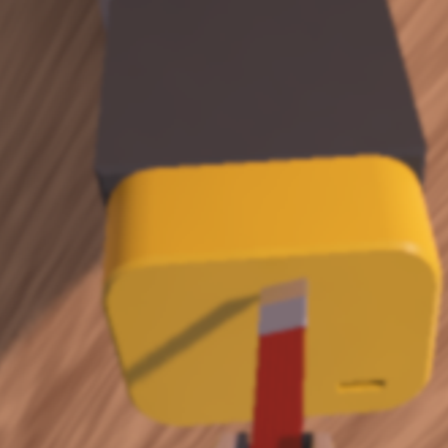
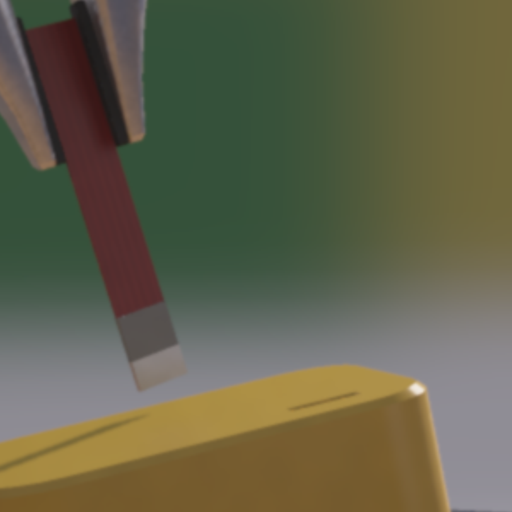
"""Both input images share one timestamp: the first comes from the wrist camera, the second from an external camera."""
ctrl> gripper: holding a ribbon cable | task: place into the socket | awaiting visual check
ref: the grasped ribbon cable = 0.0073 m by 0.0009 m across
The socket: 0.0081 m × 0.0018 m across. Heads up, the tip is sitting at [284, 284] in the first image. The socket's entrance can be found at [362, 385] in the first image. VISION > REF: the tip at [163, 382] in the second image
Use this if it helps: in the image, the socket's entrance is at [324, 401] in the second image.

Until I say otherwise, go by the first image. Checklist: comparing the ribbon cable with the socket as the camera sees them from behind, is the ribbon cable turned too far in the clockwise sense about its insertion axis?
No

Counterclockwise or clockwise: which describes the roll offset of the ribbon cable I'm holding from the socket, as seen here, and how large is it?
Counterclockwise, 17.0°.

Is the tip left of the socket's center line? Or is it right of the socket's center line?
Left

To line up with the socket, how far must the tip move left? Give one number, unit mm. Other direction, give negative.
-10.6

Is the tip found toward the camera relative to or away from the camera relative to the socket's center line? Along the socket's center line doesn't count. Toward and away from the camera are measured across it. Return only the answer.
Toward

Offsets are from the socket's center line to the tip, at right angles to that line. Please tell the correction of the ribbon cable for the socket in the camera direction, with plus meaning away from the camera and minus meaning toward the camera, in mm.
+28.8 mm

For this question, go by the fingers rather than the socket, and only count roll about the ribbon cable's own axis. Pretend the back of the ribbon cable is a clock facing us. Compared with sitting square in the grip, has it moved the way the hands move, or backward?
It has moved backward, 17.0°.

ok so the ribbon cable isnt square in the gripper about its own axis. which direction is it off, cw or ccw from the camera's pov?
ccw
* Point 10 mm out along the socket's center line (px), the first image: [368, 428]
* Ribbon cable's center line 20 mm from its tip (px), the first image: [279, 382]
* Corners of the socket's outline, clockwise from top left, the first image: [339, 384], [384, 380], [384, 387], [339, 390]
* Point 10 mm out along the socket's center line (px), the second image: [307, 318]
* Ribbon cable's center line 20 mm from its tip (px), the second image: [116, 235]
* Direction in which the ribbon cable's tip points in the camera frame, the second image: [0.28, 0.95, 0.14]
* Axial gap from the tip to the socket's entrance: 3.0 mm
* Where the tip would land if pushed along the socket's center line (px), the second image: [167, 404]
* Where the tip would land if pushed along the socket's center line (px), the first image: [283, 271]
